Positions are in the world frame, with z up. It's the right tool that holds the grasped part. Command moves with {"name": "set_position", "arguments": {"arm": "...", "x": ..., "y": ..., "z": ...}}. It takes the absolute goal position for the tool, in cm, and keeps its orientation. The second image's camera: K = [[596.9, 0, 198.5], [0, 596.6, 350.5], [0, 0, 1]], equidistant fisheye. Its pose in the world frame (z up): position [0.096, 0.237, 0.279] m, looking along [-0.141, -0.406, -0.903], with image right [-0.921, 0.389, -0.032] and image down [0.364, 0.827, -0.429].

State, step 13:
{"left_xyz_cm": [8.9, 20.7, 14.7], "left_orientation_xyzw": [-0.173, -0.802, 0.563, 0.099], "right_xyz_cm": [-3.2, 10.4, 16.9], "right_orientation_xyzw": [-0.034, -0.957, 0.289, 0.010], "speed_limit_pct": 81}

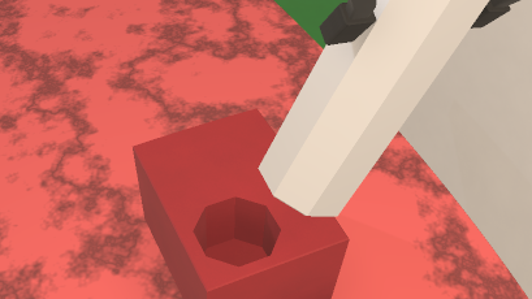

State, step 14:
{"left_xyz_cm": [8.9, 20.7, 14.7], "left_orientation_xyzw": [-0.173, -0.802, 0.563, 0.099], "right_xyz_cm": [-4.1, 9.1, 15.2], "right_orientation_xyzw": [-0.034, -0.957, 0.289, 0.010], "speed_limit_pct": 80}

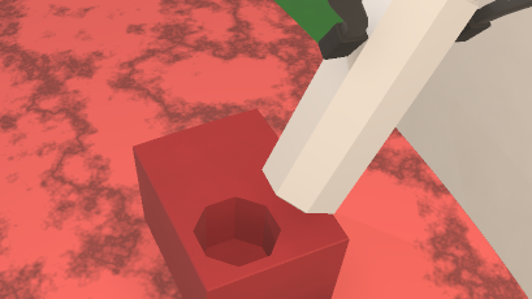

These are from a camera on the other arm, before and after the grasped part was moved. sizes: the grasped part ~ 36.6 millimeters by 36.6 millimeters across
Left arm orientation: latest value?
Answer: [-0.173, -0.802, 0.563, 0.099]
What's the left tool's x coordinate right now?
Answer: 8.9 cm
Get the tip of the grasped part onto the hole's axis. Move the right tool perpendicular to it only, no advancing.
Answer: {"name": "set_position", "arguments": {"arm": "right", "x": -1.0, "y": 9.1, "z": 15.2}}
